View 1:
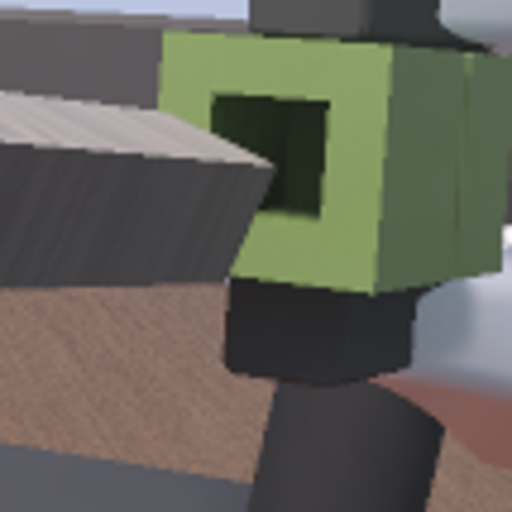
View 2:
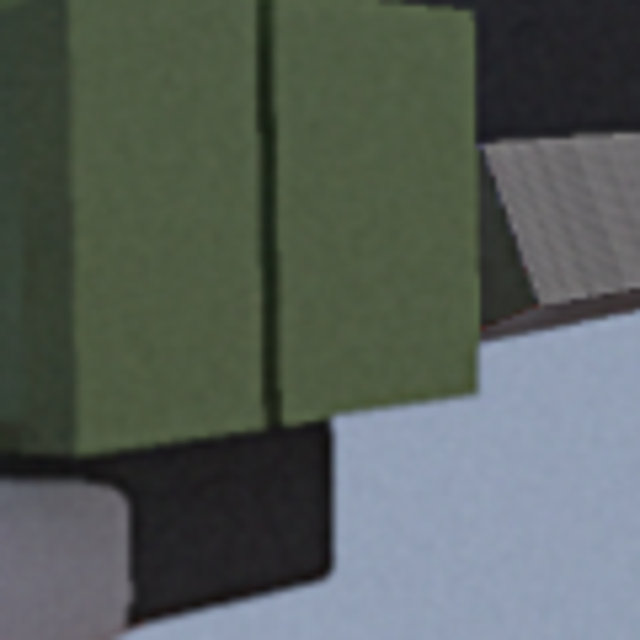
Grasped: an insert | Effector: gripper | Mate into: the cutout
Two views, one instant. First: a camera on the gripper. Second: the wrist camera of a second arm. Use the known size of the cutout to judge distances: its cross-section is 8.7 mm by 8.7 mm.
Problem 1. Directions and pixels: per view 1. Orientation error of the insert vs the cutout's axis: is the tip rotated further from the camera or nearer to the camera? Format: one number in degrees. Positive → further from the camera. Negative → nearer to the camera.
+1
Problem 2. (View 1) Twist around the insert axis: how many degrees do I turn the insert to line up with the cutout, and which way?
20°, counterclockwise
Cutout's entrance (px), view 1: (265,158)
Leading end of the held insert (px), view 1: (197,197)
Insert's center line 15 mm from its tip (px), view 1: (94,192)
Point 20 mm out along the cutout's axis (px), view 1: (139,160)
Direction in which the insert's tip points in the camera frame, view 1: [0.57, 0.06, 0.82]
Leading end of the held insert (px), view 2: (440,253)
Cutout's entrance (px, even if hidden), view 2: (316,206)
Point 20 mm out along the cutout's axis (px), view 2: (525,202)
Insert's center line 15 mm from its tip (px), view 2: (578,234)
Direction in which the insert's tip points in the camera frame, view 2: [-0.58, 0.04, -0.82]
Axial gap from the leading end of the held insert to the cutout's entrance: 11.6 mm
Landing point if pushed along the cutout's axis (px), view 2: (311,260)
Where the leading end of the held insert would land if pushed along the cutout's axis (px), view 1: (266,193)
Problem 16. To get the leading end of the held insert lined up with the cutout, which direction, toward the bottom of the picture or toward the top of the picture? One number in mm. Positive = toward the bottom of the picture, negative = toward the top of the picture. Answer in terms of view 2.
-2.5
